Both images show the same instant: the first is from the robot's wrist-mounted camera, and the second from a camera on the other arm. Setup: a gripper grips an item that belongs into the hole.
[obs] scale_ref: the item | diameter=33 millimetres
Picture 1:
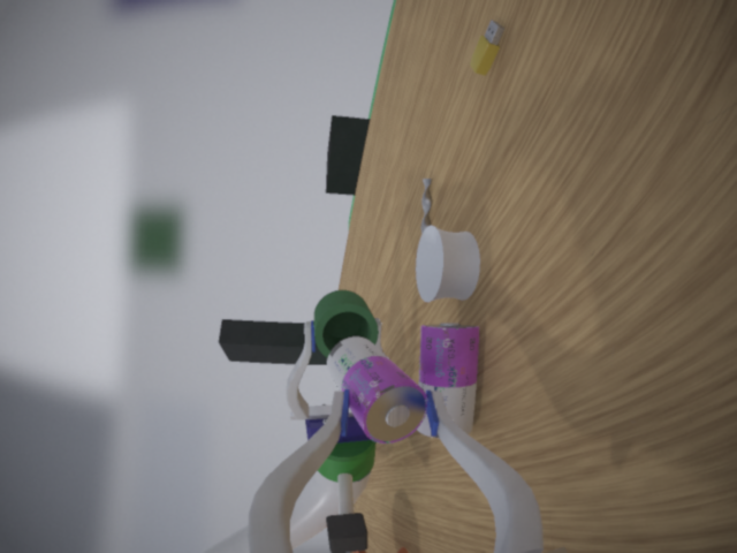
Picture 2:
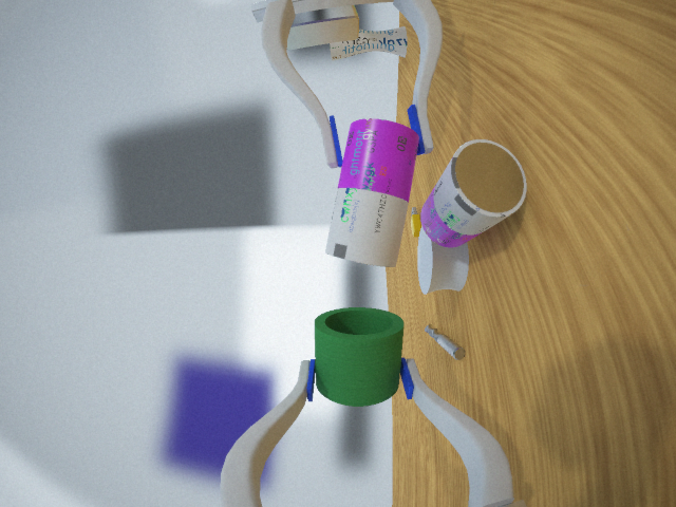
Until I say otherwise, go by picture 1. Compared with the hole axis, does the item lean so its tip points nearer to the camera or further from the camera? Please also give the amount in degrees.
0°

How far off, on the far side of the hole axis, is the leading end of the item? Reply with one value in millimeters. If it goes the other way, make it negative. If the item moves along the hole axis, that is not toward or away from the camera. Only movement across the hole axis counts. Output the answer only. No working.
4.3

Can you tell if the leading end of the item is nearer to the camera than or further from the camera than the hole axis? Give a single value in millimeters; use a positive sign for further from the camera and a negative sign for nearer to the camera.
4.3

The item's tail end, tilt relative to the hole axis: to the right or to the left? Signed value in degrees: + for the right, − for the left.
11

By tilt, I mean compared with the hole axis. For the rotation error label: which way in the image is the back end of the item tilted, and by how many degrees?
Right, 11°
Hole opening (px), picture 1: (347, 334)
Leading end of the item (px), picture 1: (353, 362)
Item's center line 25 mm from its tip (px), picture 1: (368, 380)
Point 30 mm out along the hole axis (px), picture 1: (352, 354)
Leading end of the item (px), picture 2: (360, 259)
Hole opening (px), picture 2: (359, 321)
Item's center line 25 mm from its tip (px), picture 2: (370, 205)
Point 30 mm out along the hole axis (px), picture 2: (360, 261)
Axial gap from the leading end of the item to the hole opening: 31.6 mm
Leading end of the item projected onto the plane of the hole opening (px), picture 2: (359, 324)
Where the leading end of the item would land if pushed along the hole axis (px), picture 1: (346, 340)

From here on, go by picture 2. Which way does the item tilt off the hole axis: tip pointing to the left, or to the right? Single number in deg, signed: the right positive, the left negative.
-11
